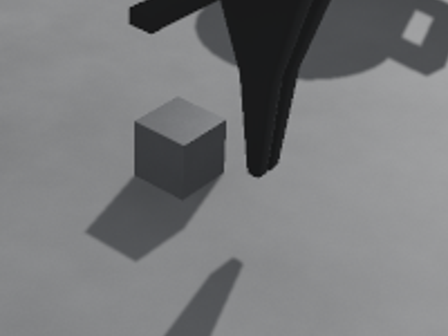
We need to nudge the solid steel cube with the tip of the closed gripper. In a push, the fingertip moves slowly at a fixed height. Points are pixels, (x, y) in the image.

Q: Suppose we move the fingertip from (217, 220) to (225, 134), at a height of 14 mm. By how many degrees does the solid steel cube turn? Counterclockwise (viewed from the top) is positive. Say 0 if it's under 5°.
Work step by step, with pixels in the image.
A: In the image, it goes mostly up.
The center of mass is at (180, 147). Projected to the push's height, it's at (180, 141).
The push's line passes right of the center of mass.
Pushing up, right of the center of mass, turns it counterclockwise.
Answer: 22
